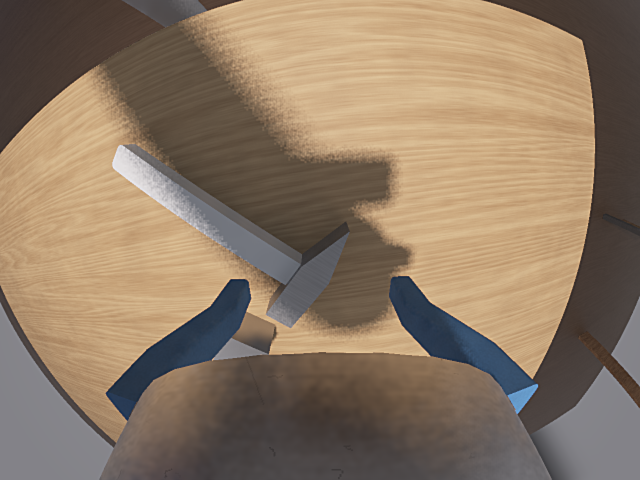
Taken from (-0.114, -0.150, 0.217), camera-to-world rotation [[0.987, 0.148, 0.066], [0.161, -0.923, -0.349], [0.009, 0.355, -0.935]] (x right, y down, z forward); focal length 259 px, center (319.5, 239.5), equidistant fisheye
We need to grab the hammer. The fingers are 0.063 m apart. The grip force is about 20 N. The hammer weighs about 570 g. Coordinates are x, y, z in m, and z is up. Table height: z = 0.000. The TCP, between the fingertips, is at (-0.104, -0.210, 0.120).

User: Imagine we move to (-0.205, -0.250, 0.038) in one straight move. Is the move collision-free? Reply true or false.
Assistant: true

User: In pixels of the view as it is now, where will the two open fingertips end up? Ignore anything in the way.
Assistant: (161, 257) and (225, 258)

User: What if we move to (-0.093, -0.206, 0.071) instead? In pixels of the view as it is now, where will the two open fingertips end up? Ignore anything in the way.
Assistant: (286, 244) and (388, 242)

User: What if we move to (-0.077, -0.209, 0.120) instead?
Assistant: (308, 298) and (439, 291)
